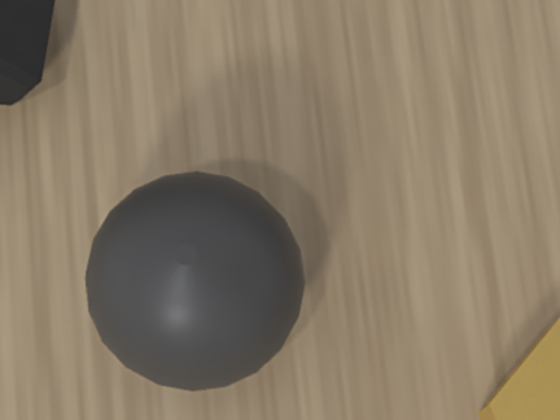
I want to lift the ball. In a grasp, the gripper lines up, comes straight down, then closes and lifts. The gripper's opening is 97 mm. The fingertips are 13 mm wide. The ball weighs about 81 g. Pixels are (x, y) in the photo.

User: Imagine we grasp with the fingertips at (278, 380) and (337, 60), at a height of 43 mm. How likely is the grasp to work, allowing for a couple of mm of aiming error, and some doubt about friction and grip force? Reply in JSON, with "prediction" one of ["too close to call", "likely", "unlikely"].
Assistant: {"prediction": "unlikely"}
